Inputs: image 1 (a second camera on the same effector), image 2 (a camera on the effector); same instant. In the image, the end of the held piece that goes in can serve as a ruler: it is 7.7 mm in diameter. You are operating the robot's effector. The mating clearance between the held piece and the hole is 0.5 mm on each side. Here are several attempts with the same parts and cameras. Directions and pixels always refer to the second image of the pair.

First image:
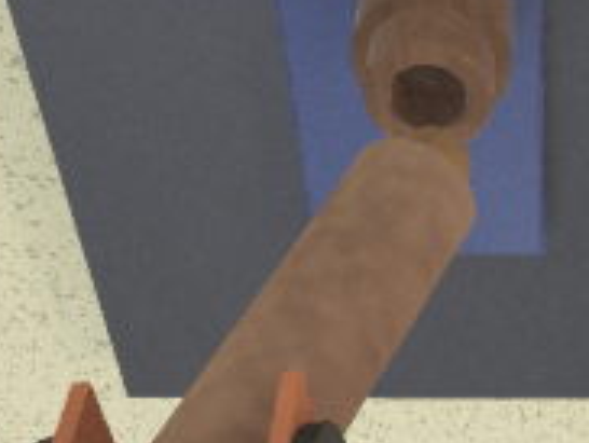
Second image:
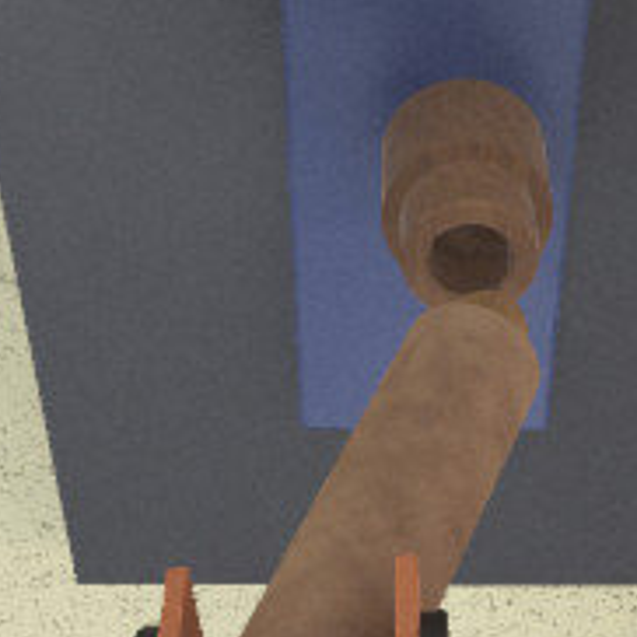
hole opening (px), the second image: (470, 262)
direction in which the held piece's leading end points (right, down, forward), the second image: [0.31, -0.71, 0.63]

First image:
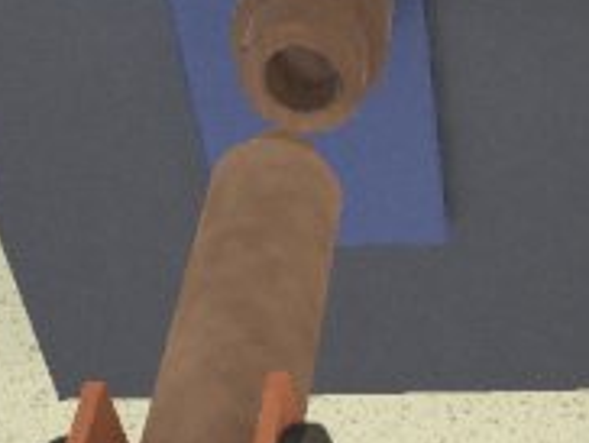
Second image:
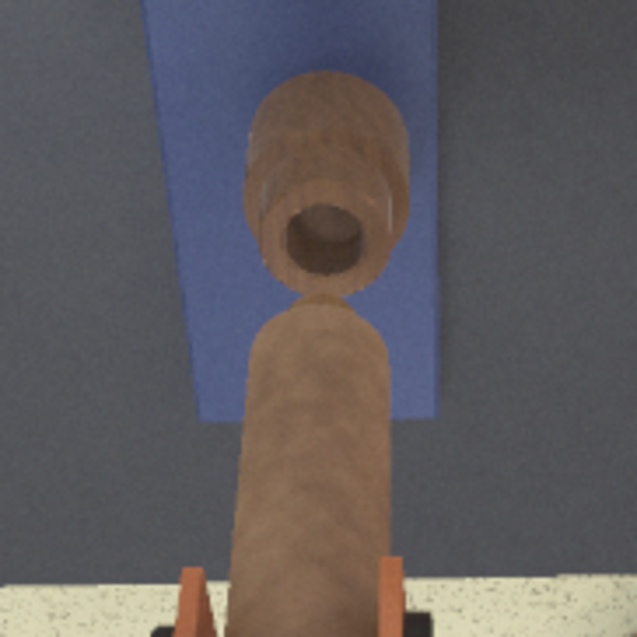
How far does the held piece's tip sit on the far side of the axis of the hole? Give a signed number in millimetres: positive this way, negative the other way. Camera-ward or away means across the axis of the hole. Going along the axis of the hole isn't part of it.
0.0
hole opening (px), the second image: (324, 242)
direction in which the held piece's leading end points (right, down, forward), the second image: [-0.03, -0.73, 0.69]
